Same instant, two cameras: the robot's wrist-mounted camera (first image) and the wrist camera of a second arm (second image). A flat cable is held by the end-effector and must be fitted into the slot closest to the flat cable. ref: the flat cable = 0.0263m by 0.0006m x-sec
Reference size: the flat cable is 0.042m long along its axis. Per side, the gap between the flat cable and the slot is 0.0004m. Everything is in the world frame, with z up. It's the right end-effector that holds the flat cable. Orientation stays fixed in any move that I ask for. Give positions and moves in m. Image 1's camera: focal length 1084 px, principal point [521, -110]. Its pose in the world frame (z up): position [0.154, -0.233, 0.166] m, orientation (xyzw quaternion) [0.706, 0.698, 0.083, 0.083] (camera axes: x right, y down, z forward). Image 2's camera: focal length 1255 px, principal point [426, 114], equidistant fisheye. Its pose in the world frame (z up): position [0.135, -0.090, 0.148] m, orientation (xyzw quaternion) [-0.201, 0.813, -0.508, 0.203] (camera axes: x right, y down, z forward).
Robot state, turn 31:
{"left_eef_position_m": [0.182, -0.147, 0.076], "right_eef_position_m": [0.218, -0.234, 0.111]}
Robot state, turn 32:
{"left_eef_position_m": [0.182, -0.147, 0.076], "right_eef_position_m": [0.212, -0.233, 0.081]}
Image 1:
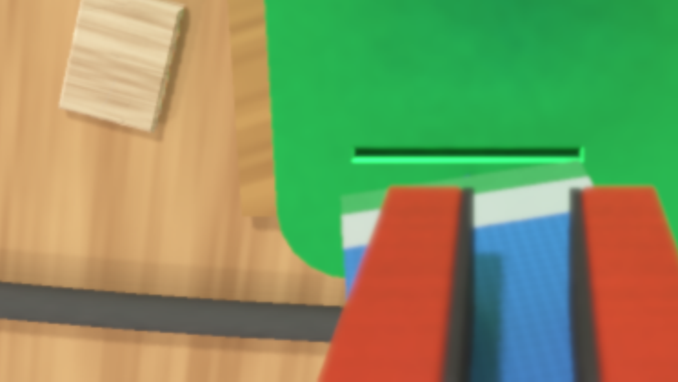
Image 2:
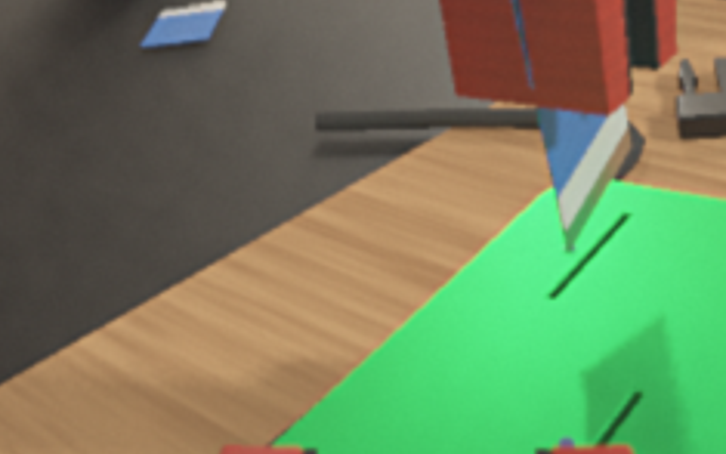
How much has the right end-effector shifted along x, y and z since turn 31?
[-0.006, 0.001, -0.030]
